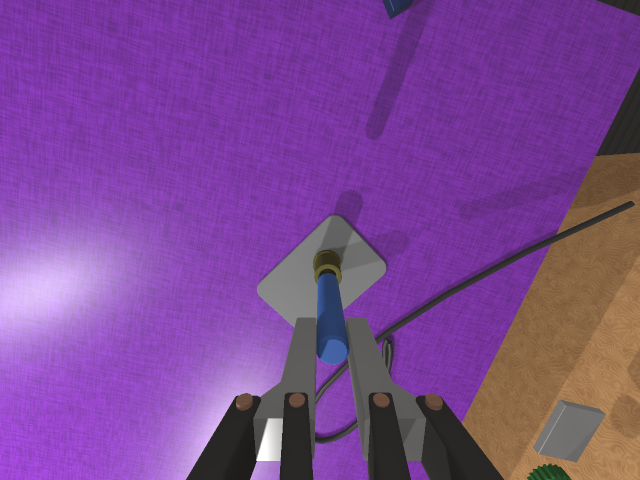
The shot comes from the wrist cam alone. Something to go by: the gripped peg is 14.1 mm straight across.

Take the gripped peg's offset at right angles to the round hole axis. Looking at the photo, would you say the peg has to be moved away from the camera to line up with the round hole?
Yes
